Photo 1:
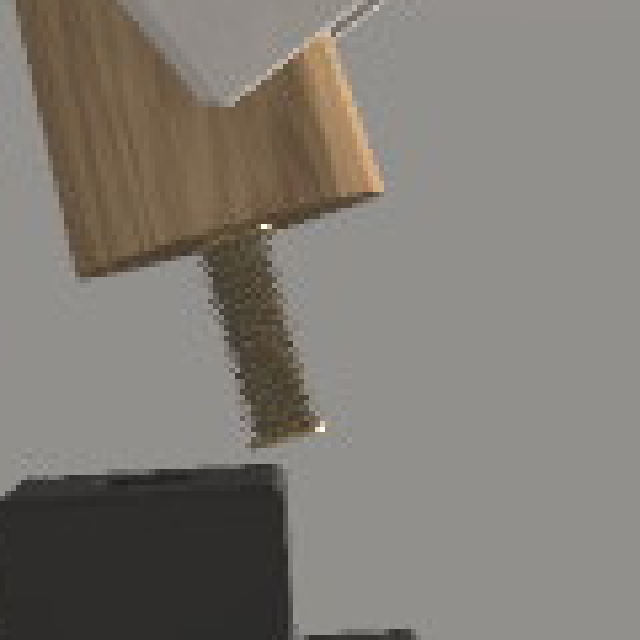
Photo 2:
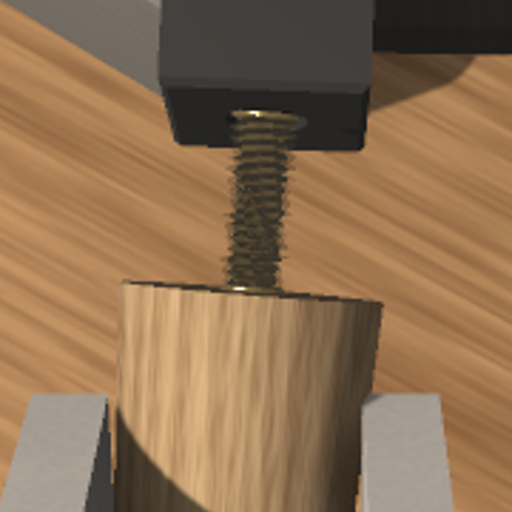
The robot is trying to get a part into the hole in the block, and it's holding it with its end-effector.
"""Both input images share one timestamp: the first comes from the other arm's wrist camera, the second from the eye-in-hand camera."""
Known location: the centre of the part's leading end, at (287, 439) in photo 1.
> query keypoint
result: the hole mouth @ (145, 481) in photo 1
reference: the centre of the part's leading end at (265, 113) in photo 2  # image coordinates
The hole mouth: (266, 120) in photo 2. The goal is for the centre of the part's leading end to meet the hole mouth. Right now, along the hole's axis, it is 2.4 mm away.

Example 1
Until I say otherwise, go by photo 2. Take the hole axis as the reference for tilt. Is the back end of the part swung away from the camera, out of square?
Yes
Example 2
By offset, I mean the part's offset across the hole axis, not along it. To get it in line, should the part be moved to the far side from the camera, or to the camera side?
To the far side from the camera, 10 mm.
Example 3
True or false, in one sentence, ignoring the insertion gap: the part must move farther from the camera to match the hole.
True, it must move farther from the camera.
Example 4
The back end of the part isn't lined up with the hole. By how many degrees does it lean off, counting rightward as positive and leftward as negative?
-2°
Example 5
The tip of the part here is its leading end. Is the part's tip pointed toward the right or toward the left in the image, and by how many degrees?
Toward the right, 2°
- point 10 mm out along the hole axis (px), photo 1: (136, 342)
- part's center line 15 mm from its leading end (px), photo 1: (231, 239)
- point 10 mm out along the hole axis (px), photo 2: (261, 227)
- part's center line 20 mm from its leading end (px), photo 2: (247, 346)
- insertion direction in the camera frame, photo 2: [0.04, -0.99, 0.15]
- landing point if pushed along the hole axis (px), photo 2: (267, 86)
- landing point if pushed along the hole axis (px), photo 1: (289, 473)
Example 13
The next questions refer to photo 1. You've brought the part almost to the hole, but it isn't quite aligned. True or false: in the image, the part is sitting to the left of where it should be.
False
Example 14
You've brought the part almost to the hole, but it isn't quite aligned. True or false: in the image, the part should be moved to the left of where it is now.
True
